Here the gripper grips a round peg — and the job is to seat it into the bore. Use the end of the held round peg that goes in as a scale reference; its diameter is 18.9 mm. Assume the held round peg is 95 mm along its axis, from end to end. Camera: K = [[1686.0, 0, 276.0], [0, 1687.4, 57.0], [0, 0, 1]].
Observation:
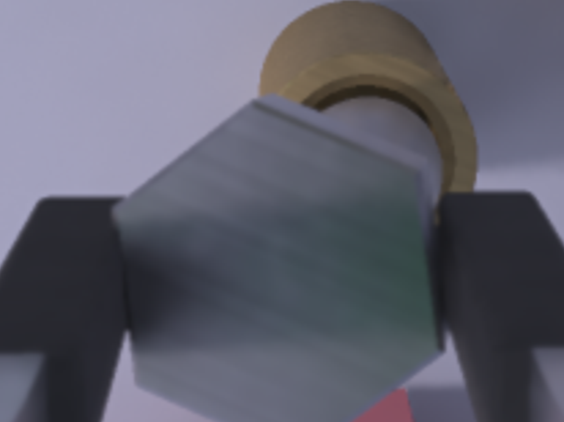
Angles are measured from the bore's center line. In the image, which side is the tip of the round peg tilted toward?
Right
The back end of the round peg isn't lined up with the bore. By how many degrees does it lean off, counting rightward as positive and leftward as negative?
-7°
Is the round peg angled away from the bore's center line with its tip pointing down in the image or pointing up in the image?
Down
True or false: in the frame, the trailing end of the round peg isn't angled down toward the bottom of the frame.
True
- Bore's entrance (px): (366, 161)
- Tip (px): (368, 170)
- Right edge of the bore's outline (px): (442, 161)
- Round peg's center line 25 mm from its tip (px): (352, 189)
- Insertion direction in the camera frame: [0.00, -0.17, 0.99]
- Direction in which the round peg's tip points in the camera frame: [0.12, -0.02, 0.99]
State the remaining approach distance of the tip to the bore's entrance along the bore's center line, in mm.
Can't tell exactly from nearly end-on: probably 0 to 9 mm. A side view would settle it.
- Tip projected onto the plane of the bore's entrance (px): (366, 161)
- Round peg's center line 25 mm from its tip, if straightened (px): (379, 222)
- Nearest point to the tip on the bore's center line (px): (368, 170)
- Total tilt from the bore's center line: 11 degrees
